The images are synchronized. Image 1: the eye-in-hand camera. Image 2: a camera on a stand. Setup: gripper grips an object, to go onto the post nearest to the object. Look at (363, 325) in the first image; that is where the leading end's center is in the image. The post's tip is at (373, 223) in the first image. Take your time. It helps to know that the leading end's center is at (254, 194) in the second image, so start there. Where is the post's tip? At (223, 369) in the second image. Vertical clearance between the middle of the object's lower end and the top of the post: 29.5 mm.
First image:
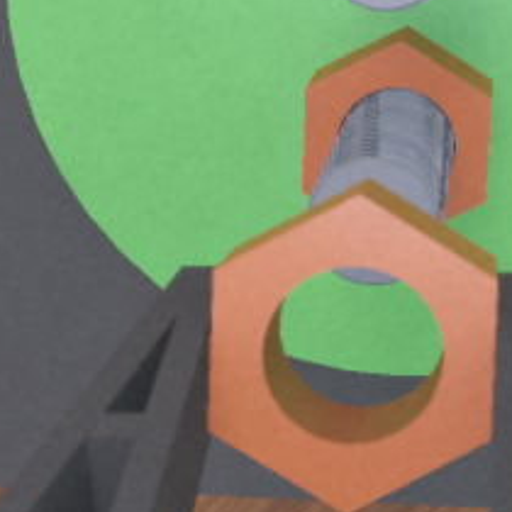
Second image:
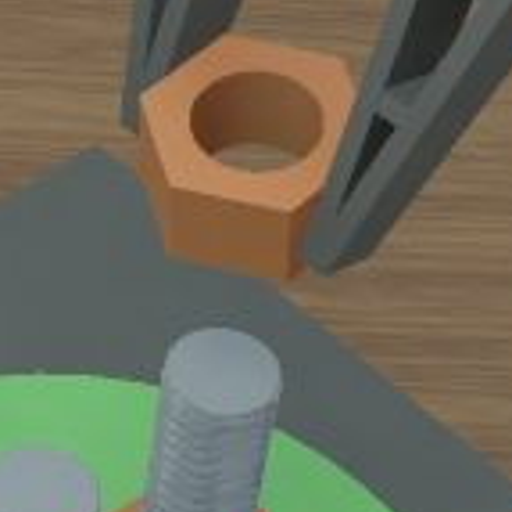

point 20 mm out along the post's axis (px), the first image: (357, 276)
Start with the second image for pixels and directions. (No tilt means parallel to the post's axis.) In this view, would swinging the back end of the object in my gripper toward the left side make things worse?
Yes
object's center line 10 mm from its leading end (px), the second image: (256, 140)
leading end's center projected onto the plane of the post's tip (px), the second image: (225, 355)
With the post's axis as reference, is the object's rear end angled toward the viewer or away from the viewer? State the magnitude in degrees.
toward, 5.9°
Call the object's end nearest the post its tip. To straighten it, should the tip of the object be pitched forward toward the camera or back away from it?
The tip should be pitched forward toward the camera.
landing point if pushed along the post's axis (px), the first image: (386, 239)
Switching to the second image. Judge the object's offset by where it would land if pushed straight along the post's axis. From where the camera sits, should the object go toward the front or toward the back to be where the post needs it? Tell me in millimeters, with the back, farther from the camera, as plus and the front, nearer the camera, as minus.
-2.4 mm
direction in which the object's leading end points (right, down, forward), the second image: [0.02, 0.66, 0.75]
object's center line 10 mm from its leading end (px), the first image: (356, 347)
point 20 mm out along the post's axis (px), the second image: (243, 261)
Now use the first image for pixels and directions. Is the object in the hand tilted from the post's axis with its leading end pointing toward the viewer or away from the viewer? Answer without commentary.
away
